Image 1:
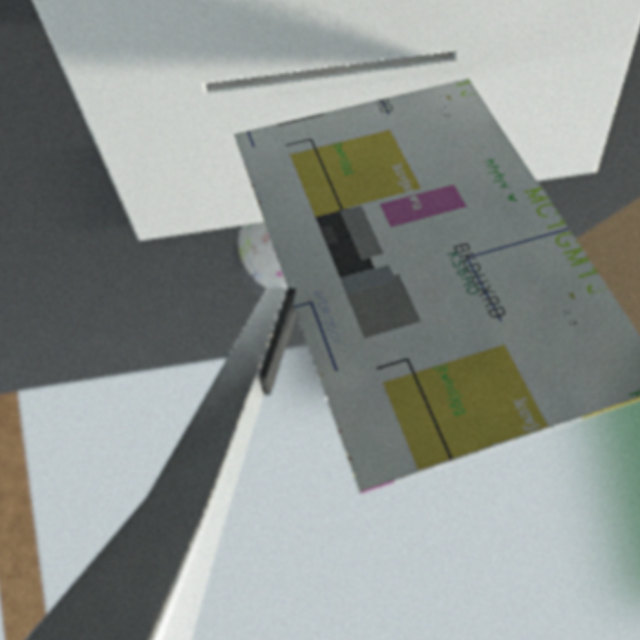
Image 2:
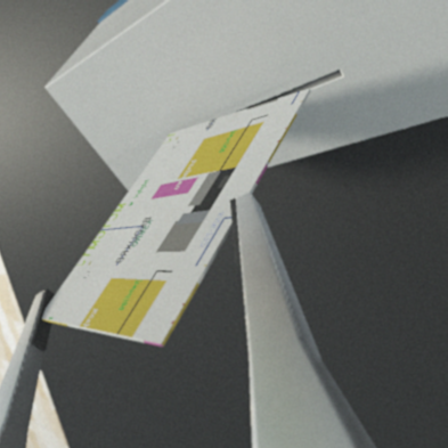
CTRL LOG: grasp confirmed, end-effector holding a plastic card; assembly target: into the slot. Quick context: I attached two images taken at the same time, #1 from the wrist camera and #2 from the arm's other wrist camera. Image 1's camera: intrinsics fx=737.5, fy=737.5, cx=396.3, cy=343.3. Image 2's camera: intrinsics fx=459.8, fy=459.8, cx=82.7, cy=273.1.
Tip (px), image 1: (354,106)
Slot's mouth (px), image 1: (332,71)
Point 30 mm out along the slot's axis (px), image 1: (355,166)
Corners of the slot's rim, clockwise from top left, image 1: (205,84), (454,51), (453,60), (207,92)
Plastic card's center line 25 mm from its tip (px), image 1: (392,181)
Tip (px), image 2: (230,115)
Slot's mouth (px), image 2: (252,109)
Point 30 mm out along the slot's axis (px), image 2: (223,168)
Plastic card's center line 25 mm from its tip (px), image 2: (195,168)
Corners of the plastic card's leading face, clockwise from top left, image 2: (172,132), (305,89), (306,92), (174,134)
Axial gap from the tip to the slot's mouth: 6.9 mm
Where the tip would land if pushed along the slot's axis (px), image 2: (236,102)
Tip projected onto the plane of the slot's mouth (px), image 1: (349,86)
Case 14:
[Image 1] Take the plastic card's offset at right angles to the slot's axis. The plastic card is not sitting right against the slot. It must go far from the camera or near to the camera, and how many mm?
Near to the camera, by 4.7 mm.
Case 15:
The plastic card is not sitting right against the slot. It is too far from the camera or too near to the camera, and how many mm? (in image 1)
Too far from the camera, by 4.7 mm.
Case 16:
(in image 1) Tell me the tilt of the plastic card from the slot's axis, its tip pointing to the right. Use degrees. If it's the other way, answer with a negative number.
-8
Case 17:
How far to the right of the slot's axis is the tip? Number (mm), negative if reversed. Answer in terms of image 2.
-5.5
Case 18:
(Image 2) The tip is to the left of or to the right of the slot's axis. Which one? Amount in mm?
5.5 mm left
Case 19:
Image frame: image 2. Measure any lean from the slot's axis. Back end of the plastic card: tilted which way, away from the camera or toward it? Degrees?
Away from the camera, 7°
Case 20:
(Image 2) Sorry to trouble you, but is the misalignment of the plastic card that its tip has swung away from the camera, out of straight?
No
